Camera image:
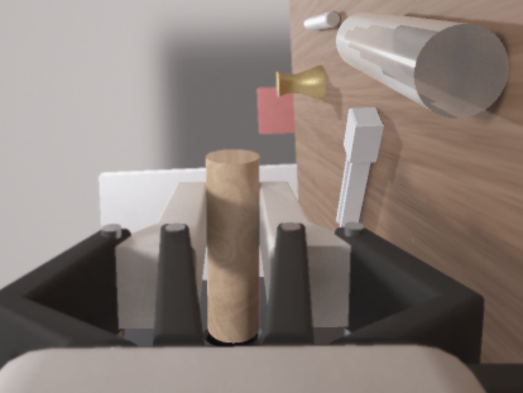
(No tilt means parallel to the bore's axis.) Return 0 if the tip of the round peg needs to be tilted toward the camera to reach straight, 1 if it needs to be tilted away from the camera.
0
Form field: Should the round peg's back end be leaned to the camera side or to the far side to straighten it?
The back end should be leaned 10° to the far side.
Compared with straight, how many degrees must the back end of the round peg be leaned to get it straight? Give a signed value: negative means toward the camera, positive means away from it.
+10°
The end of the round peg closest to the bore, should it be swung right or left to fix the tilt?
It should be swung right.
